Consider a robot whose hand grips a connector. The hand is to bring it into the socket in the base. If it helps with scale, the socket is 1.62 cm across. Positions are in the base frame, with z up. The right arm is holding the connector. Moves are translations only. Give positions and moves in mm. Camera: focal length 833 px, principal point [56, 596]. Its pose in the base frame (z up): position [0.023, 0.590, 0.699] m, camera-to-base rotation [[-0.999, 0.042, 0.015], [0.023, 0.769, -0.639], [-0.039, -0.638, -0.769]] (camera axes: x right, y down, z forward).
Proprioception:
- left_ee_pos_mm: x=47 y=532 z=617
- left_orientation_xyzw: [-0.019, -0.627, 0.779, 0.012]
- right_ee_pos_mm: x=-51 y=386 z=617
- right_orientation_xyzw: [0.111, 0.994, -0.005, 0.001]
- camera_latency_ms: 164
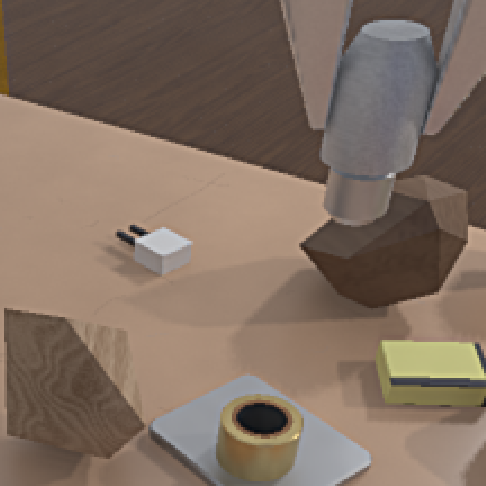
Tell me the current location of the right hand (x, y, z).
x=-51 y=386 z=617

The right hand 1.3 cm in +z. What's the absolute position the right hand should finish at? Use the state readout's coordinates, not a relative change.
x=-51 y=386 z=630

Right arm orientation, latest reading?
[0.111, 0.994, -0.005, 0.001]
